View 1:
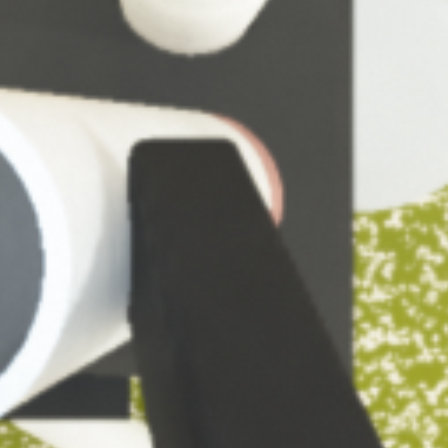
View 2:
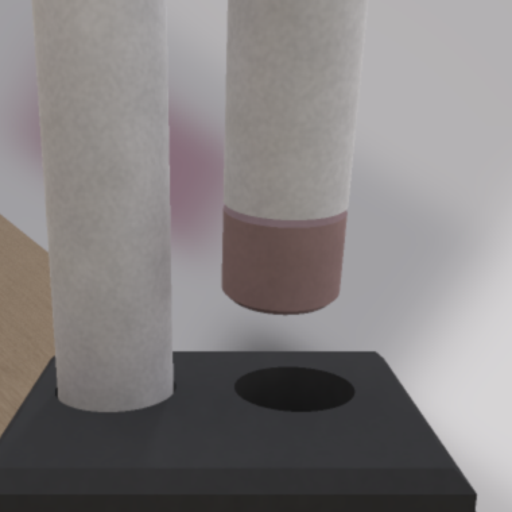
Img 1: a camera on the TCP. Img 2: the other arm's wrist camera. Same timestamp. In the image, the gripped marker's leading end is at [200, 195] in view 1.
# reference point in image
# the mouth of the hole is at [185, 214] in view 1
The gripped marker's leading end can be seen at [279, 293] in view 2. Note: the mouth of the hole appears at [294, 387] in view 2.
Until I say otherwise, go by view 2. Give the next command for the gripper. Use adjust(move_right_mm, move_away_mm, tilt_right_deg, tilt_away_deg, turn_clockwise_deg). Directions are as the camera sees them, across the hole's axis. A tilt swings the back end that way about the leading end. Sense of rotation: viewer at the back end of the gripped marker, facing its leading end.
adjust(2.5, -1.1, -2, 8, 0)
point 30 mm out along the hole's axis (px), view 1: [189, 223]
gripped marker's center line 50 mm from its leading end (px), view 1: [120, 212]
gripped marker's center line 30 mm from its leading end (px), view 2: [292, 74]
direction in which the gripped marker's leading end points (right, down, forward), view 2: [-0.01, 0.90, 0.43]
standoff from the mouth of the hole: 14 mm
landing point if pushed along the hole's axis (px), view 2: [277, 384]
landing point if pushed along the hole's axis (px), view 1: [198, 193]
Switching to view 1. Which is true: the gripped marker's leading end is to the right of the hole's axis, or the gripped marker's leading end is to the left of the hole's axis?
right
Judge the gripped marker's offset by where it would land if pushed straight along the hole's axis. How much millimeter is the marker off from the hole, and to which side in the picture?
2 mm to the right
